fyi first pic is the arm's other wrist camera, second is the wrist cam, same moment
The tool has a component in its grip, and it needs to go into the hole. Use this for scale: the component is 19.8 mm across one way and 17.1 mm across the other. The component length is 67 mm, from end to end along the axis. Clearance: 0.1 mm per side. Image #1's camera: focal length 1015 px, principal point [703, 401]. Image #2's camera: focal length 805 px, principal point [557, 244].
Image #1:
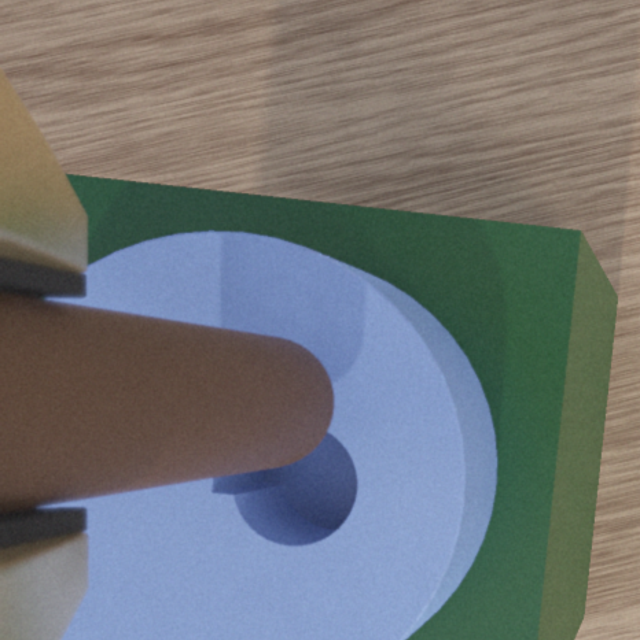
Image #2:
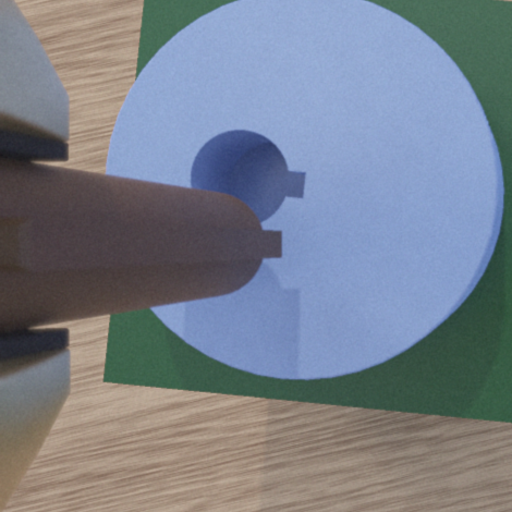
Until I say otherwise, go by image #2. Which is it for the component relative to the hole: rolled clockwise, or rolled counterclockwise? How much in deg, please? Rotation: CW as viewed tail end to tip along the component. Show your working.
Across its tip, its midline runs from [213, 196] to [214, 292]
Matched to the hole, that would run from [219, 196] to [209, 292]
So it's rolled about 6° counterclockwise
So: Counterclockwise, 6°
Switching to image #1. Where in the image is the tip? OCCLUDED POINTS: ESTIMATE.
[269, 402]
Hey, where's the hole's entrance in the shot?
[295, 484]
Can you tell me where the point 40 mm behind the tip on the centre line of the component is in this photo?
[92, 402]
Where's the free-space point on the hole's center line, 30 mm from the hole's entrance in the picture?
[193, 507]
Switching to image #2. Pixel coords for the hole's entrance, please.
[239, 178]
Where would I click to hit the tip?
[214, 244]
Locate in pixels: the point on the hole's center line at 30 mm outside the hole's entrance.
[160, 161]
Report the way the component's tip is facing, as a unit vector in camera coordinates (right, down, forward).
[-0.03, 0.00, 1.00]
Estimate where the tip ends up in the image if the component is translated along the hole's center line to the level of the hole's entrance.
[237, 244]
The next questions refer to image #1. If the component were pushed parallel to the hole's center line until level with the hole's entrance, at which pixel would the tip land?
[298, 401]
